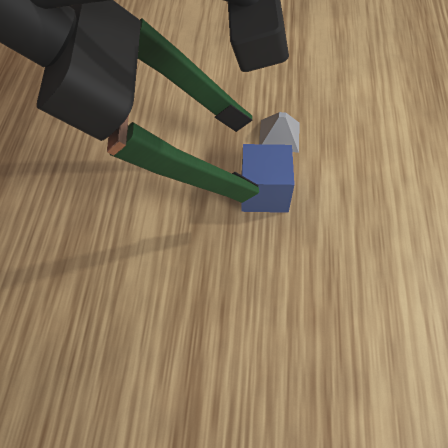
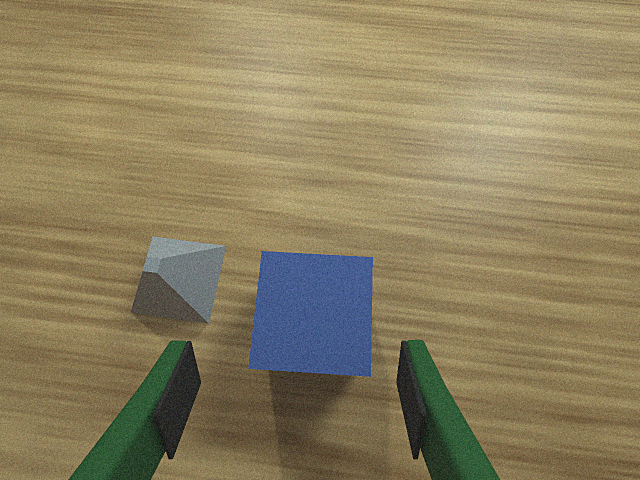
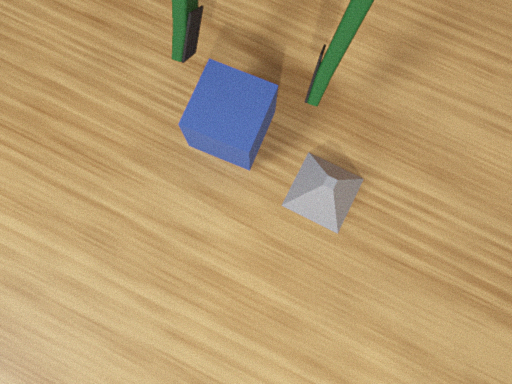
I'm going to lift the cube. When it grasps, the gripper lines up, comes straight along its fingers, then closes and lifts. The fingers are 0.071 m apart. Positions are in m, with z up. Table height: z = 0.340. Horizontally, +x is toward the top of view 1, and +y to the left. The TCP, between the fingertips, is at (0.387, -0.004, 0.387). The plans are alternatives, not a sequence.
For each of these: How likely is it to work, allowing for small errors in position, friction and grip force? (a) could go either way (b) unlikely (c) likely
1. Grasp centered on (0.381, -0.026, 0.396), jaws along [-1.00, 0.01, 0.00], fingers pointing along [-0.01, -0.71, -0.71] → b
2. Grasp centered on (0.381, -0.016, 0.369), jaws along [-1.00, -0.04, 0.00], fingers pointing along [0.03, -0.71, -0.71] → c
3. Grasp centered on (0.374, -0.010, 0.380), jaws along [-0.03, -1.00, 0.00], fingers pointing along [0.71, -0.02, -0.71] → a
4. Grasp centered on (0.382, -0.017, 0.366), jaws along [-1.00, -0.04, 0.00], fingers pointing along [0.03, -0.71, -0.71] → c
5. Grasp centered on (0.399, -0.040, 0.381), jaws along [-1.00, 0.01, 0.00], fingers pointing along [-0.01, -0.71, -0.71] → b
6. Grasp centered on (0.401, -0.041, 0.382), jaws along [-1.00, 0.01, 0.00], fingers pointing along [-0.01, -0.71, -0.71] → b
